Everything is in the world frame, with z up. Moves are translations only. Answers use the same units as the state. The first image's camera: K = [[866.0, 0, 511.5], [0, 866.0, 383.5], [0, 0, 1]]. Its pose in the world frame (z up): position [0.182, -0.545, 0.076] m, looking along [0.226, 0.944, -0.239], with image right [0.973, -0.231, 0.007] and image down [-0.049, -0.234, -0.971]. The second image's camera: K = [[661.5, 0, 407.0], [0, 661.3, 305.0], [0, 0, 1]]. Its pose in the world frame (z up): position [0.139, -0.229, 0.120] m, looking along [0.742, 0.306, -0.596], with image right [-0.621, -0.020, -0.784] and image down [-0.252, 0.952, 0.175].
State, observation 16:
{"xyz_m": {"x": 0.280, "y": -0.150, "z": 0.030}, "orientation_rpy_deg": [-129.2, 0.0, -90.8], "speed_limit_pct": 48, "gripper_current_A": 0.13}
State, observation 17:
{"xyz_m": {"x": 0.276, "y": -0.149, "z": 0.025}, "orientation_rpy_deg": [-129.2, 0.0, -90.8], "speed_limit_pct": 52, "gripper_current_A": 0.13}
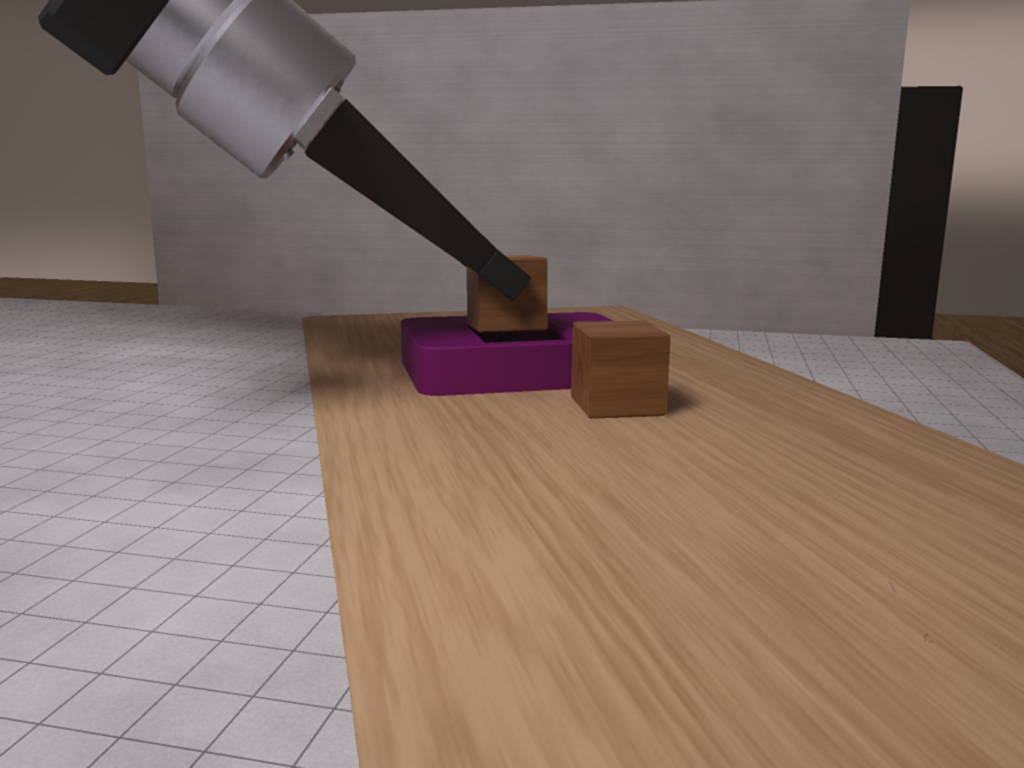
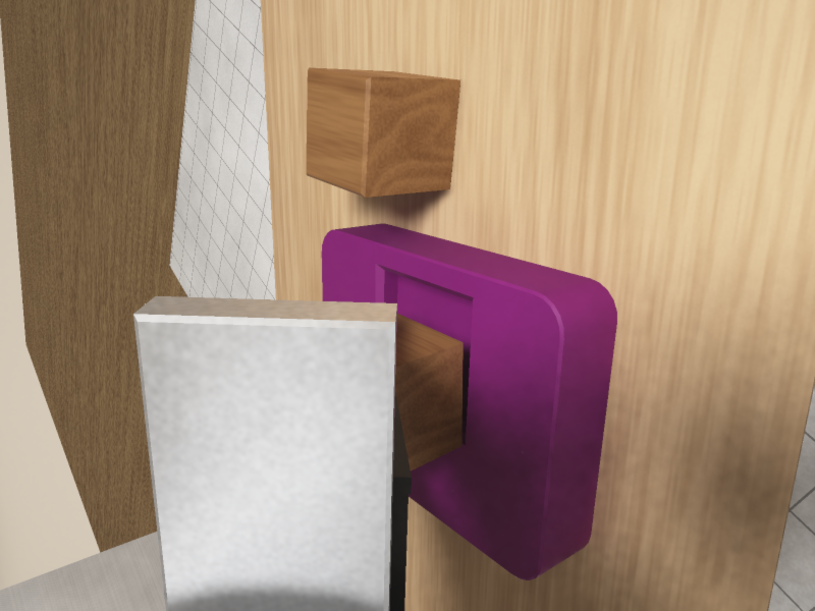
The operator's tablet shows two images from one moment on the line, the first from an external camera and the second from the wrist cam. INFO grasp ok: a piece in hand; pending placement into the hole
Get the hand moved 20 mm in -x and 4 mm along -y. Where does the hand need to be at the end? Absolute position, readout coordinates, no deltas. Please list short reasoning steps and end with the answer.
Now at {"x": 0.276, "y": -0.149, "z": 0.025}
Move by {"x": -0.020, "y": -0.004, "z": 0.000}
x: 0.276 - 0.020 = 0.256
y: -0.149 - 0.004 = -0.153
z: 0.025 + 0.000 = 0.025
So: {"x": 0.256, "y": -0.153, "z": 0.025}

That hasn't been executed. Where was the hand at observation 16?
{"x": 0.280, "y": -0.150, "z": 0.030}

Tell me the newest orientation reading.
[-129.2, 0.0, -90.8]

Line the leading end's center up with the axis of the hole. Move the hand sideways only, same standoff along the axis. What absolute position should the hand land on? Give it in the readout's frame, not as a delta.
{"x": 0.282, "y": -0.155, "z": 0.025}
